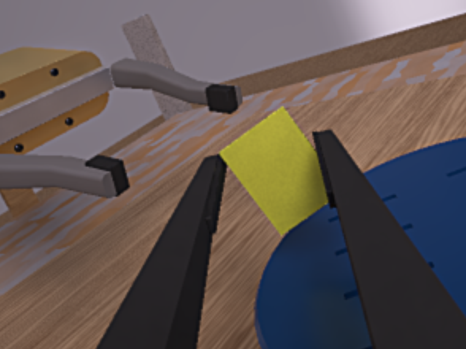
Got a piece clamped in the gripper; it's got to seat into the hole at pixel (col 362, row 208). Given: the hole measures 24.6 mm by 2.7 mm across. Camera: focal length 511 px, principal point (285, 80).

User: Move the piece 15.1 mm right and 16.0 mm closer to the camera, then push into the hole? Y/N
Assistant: No. That move goes the wrong way. Swing the piece's back end 14° right and 8° closer to the camera, pivoting on its lower end. Move the piece 15.1 mm right and 16.0 mm farther from the camera. Then guide it straight in.
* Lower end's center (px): (313, 212)
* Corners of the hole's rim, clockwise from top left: (328, 219), (394, 193), (396, 197), (328, 222)
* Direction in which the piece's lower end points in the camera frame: [0.59, 0.80, 0.06]
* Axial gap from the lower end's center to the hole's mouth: 13.1 mm
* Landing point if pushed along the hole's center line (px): (328, 248)
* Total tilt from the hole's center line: 16°
